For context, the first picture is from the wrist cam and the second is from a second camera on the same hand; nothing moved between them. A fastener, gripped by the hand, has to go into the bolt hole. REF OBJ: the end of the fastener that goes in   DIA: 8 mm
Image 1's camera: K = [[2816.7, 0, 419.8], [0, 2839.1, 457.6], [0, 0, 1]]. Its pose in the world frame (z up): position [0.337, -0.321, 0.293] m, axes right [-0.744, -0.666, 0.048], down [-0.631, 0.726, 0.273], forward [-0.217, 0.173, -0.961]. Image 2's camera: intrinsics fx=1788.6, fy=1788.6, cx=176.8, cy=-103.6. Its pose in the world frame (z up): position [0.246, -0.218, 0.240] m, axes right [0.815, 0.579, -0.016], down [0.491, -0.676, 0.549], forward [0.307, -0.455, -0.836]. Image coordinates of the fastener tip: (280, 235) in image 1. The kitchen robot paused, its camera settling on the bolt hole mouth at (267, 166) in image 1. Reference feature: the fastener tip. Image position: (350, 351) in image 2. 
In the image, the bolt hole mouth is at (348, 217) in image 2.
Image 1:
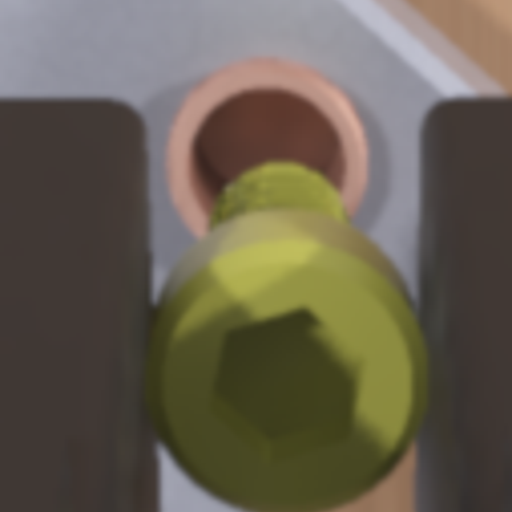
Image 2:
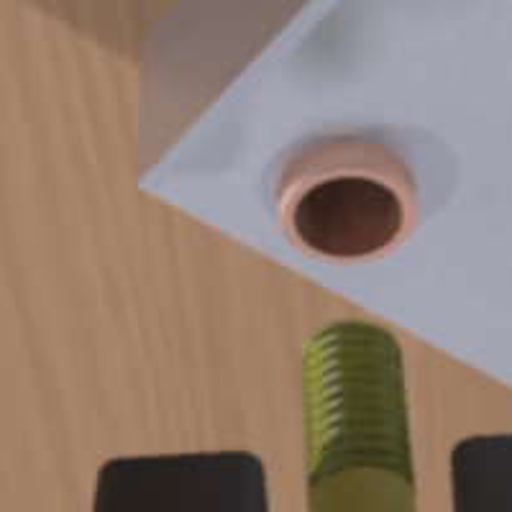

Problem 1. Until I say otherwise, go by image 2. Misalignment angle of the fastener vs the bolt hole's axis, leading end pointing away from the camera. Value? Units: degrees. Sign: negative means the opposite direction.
0

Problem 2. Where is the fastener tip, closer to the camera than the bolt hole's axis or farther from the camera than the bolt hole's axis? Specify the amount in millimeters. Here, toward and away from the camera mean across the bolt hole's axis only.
1.0 mm closer

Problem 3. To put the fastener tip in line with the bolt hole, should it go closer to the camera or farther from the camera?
farther
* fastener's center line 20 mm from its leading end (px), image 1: (284, 320)
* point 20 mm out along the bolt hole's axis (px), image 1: (265, 233)
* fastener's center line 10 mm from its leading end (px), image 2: (358, 455)
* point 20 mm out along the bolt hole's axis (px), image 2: (365, 400)
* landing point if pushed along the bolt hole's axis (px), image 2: (338, 209)
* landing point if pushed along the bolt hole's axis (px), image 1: (280, 182)
